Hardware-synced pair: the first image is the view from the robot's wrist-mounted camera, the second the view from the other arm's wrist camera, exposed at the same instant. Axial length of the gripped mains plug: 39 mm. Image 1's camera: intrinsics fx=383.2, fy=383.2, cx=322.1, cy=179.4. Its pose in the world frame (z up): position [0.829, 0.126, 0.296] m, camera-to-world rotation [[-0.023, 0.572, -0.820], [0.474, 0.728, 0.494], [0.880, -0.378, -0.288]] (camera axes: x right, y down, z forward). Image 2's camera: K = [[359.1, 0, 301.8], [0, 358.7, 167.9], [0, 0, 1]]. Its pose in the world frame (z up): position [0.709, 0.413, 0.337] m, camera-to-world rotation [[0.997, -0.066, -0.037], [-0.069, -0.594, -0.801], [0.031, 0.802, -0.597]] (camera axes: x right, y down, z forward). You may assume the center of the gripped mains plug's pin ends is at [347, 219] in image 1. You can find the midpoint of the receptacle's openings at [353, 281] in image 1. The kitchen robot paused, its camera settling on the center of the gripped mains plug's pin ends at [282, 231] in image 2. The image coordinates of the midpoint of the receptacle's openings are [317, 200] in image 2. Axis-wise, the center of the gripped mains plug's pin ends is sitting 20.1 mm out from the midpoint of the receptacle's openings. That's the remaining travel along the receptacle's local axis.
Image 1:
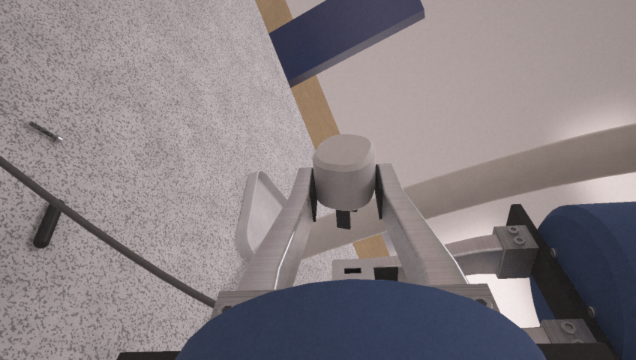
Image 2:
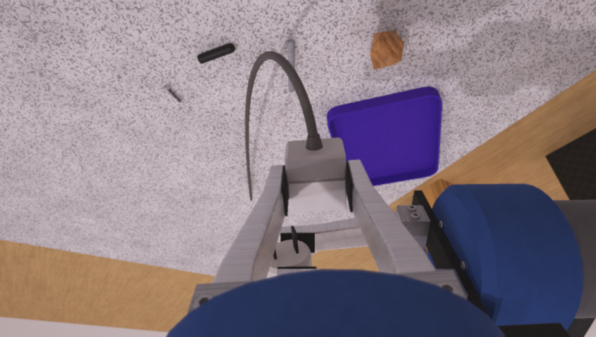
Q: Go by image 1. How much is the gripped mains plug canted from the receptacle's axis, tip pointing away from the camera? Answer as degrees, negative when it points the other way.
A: 0

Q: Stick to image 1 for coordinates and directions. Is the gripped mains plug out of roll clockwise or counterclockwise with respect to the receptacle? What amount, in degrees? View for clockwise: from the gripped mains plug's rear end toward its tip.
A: Clockwise, 17°

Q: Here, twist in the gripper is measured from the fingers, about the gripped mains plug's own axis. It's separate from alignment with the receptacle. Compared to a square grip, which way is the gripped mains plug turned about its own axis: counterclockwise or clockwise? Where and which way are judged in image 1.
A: Clockwise

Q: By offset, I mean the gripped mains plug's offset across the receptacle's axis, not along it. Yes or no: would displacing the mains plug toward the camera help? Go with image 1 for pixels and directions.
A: Yes

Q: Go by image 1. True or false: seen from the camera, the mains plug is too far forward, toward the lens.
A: False
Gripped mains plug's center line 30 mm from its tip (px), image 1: [344, 167]
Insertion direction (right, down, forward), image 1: [0.07, 0.82, 0.57]
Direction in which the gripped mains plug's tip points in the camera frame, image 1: [0.08, 0.81, 0.58]
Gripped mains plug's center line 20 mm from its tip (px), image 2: [286, 258]
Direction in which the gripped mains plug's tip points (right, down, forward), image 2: [-0.08, -0.87, -0.49]
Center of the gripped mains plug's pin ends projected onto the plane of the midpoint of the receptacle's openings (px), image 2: [278, 201]
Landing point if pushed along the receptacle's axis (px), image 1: [348, 249]
